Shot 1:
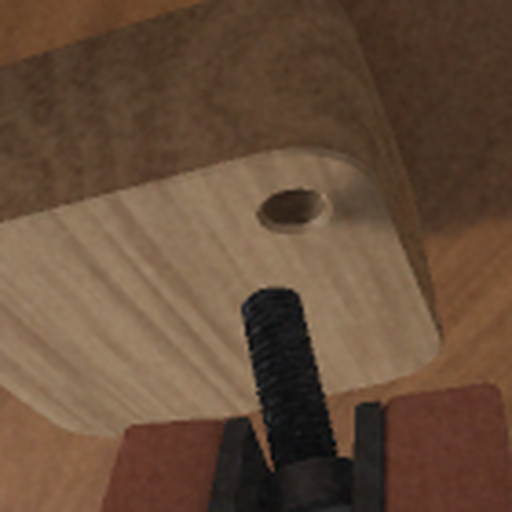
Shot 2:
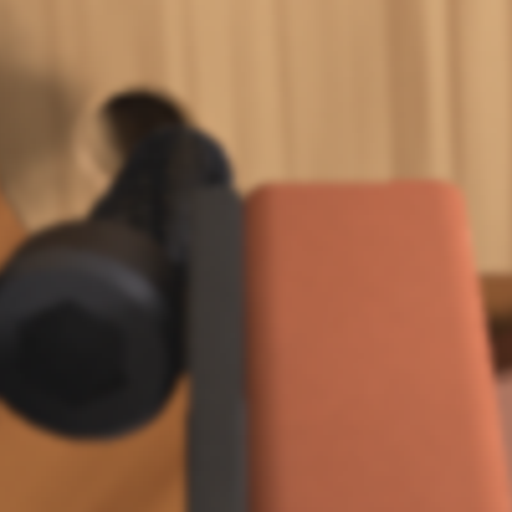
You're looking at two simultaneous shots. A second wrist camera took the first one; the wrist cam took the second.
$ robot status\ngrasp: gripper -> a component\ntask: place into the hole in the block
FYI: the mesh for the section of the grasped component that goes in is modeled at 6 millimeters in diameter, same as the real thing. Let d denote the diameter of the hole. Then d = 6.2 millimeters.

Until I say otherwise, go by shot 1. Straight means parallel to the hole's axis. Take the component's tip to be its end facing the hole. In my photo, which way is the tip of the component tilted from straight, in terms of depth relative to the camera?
Away from the camera
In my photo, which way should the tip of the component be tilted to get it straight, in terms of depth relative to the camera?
Toward the camera
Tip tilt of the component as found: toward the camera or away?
As found, the tip is tilted 3° away from the camera.
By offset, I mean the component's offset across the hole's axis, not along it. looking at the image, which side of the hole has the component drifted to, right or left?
left
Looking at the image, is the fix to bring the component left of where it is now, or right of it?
The fix is to bring it right.
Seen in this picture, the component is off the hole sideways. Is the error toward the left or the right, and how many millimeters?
Toward the left, 3.2 mm
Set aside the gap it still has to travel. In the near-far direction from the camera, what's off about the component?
It's too far from the camera.
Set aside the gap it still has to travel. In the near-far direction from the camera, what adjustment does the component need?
Move it nearer the camera.
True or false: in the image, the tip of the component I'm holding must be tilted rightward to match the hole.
True
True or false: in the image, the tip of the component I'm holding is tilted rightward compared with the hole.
False
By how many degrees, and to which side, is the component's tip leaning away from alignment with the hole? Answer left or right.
6 degrees, left
